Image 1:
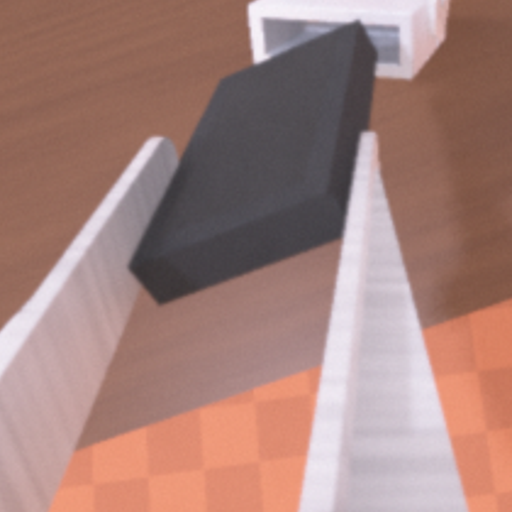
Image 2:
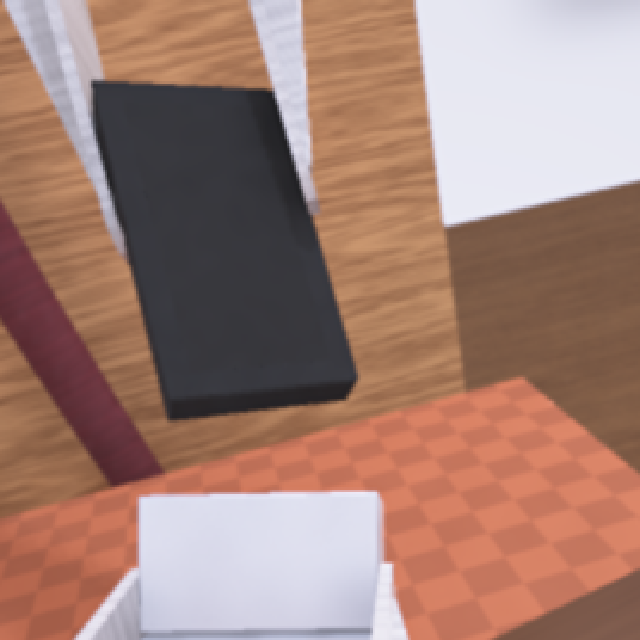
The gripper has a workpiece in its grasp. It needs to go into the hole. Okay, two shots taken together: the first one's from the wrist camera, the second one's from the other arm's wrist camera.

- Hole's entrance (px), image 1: (329, 41)
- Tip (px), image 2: (265, 401)
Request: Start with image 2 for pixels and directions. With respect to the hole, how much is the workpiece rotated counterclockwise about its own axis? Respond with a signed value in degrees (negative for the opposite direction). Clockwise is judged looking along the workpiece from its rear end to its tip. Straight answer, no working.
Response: 23
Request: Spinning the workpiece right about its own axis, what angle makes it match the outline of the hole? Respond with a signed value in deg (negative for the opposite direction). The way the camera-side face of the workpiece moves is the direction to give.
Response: -23
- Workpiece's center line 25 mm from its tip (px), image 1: (281, 119)
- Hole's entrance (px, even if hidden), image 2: (266, 499)
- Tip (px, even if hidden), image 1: (299, 65)
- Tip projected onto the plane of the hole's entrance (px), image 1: (329, 40)
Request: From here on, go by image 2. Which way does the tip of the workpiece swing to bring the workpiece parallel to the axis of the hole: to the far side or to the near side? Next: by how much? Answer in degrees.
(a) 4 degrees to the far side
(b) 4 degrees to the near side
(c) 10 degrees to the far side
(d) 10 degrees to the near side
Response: c
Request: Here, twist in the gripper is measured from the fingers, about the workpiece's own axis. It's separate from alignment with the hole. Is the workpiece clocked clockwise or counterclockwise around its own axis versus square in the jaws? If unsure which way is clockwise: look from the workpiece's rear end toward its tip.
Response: Counterclockwise
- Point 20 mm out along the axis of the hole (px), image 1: (297, 67)
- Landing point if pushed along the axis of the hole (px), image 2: (266, 499)
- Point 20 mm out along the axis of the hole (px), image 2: (265, 395)
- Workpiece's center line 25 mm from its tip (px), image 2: (234, 284)
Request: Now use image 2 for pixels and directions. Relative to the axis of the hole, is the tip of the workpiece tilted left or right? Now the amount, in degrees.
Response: 13 degrees right
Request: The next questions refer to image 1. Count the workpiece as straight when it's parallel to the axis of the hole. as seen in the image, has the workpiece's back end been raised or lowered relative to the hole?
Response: it's been lowered.
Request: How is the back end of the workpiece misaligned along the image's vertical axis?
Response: Tilted down
